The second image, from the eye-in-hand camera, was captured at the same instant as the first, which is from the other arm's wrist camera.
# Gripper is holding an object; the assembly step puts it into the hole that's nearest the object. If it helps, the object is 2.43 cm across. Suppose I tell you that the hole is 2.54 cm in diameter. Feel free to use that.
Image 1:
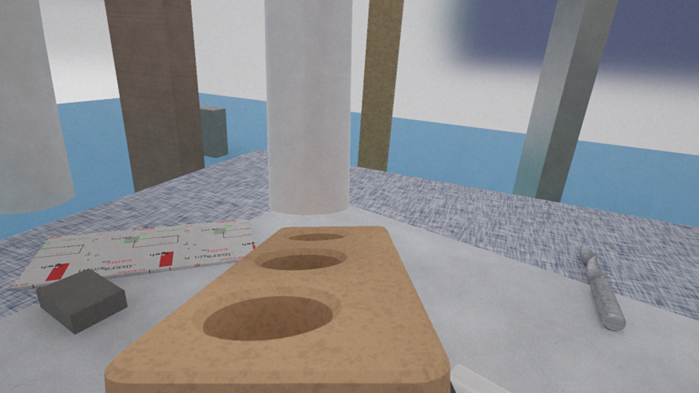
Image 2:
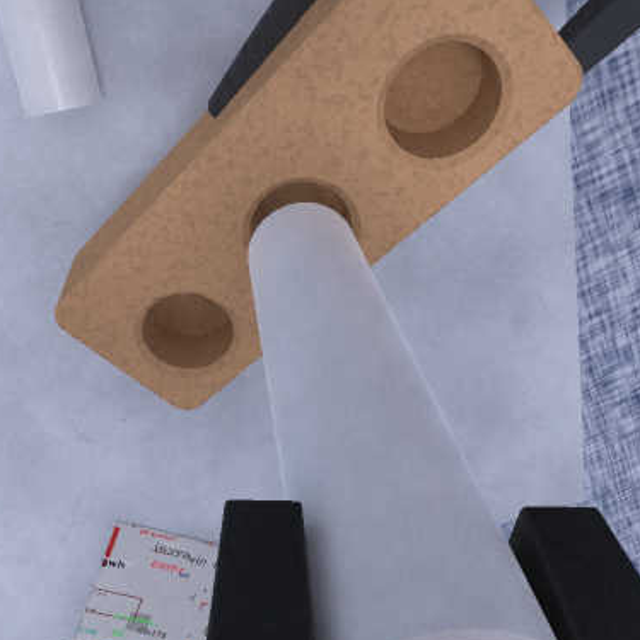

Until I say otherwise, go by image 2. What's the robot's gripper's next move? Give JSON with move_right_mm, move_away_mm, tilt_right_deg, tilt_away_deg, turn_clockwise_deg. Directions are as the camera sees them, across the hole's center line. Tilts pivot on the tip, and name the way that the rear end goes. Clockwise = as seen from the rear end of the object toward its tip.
{"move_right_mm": 0.5, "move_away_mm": 3.5, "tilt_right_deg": -4, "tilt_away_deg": 6, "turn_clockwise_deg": 0}
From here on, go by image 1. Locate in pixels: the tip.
[309, 205]
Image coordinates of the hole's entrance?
[301, 257]
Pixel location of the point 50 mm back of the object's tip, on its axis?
[308, 32]
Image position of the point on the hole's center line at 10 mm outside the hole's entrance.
[300, 226]
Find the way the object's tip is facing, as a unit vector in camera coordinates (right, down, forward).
[-0.02, 0.98, 0.19]
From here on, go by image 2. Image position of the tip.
[301, 254]
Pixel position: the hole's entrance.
[301, 234]
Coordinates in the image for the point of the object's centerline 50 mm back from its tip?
[338, 369]
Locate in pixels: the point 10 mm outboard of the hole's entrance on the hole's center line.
[303, 253]
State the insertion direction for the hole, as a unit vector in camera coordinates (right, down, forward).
[0.02, -0.63, 0.77]
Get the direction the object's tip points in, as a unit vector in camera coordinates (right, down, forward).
[-0.03, -0.55, 0.84]
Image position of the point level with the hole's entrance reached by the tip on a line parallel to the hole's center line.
[297, 221]
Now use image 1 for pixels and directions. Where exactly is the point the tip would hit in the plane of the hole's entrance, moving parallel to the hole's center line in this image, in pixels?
[310, 259]
